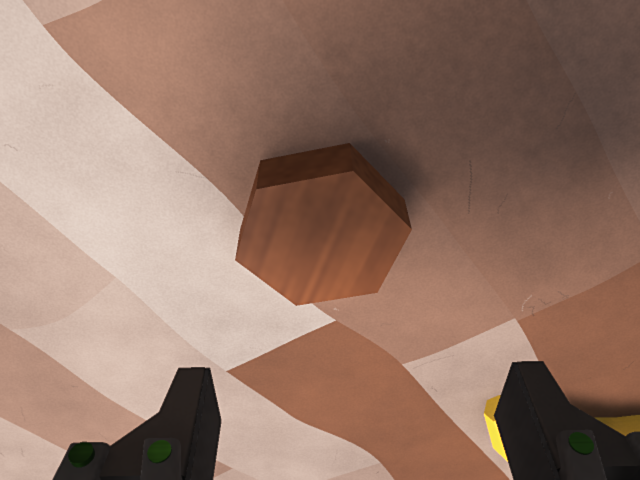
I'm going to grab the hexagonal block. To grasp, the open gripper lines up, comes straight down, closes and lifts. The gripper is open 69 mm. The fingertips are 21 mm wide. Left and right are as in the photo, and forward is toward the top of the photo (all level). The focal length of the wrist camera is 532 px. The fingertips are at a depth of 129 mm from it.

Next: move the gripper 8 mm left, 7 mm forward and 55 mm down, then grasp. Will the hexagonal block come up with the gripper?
Yes.
